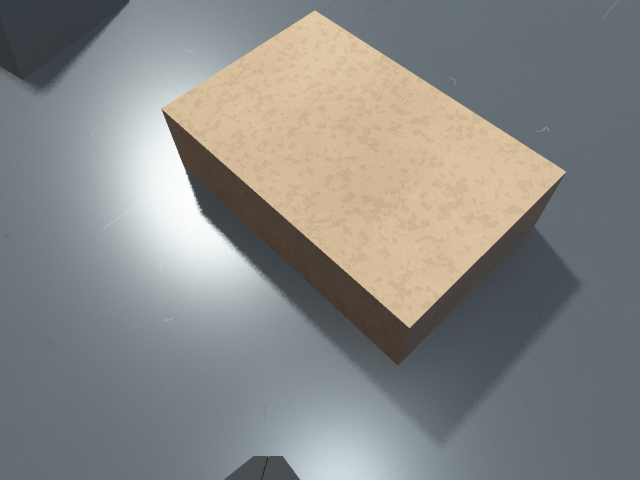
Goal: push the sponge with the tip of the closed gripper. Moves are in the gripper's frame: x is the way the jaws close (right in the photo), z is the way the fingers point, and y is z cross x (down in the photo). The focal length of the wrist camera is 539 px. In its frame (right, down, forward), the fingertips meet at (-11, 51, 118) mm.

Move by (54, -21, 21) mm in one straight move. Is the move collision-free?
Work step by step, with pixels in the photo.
Path of the gripper's tip: (269, 473) to (495, 341)
Height above the table: 21 mm to 21 mm
Nothing is in the way.
Answer: Yes.
